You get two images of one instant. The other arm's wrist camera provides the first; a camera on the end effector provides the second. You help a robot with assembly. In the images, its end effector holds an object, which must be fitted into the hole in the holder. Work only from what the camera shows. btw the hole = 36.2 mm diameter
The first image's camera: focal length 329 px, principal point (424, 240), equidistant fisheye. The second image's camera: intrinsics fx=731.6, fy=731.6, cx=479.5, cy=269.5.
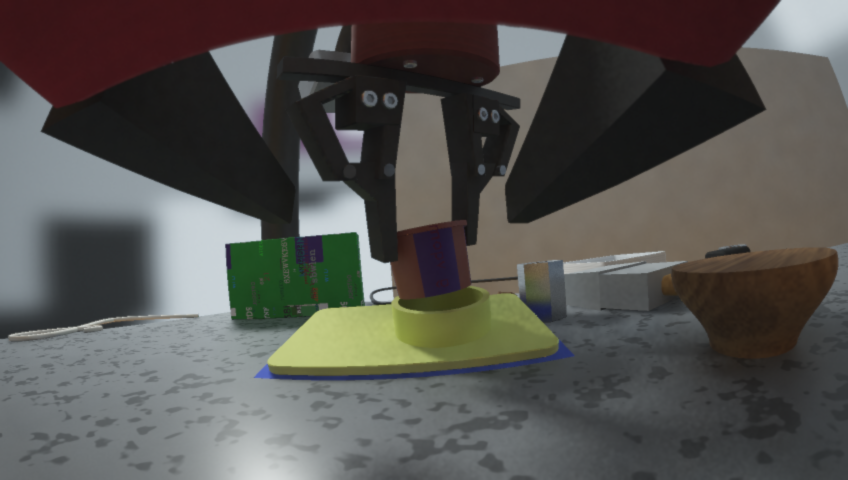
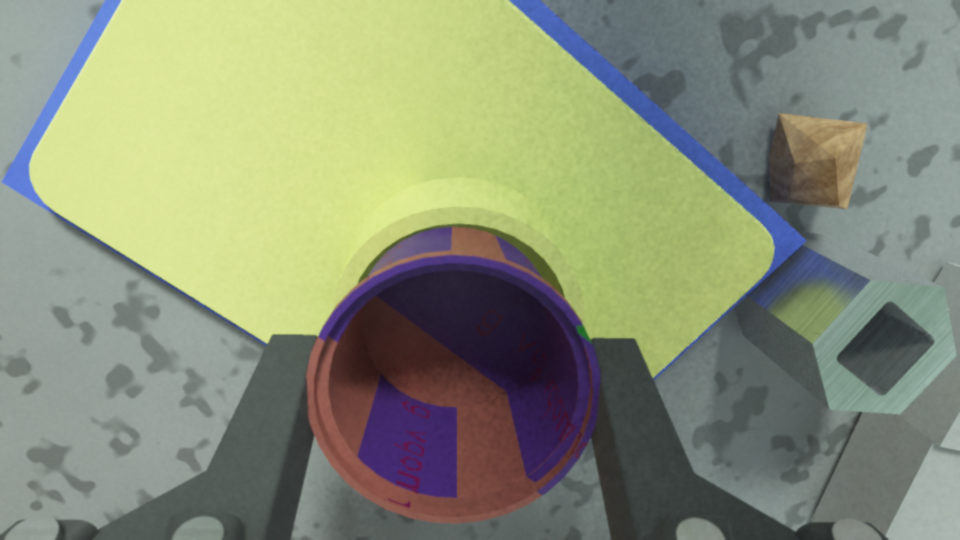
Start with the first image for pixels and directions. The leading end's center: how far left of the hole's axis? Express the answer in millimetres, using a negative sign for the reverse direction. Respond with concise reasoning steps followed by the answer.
Leading end at (435, 290), hole at (440, 297)
Gap along the axis ≈ 2.9 mm
Pushed straight in, it lands at (435, 297)
Its miss has a component of 4.5 px left
Scale that way ≈ 2.35 px/mm
Offset = 4.5 / 2.35 = 1.9 mm
So: 1.9
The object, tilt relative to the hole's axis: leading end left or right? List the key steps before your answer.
Leading end at (435, 290)
20 mm back along its center line: (426, 244)
If it were straight, that would be at (430, 244)
The difference has a component of 4.7 px left
At about 2.38 px/mm, that's 4.7 / 2.38 = 2.0 mm
Its back end leans asin(2.0 / 20) = 6° that way, so its leading end points right
So: Right
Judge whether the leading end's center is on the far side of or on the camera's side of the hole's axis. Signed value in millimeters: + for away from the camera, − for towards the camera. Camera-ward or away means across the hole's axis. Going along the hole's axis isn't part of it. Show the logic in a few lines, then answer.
The first image: leading end at (435, 290), hole at (440, 297)
The second image: leading end at (454, 321), hole at (458, 324)
Let g be the gap along the axis, d the offset away from the first image's camera, and s the offset to the right in the first image
s ≈ -1.9 mm
In the first image it looks 3.1 mm out along the axis: 0.96 g + 0.27 d = 3.1
In the second image it looks -0.4 mm out along the axis: 0.5 g - 0.67 d + 0.54 s = -0.4
Solving: g = 2.9 mm, d = 1.2 mm
So: 1.2
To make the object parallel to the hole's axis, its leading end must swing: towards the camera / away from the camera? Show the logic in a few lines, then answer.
If it were straight, the object would be seen about 75° from end-on
It's seen about 83° from end-on
Its back end leans 83 - 75 = 8° away from the camera, so its leading end points towards the camera
So: Away
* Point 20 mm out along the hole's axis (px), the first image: (436, 251)
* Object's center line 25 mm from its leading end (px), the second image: (454, 391)
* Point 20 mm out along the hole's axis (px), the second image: (458, 396)
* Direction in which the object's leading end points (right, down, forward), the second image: [-0.03, -0.29, 0.96]
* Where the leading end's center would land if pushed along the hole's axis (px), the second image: (454, 313)
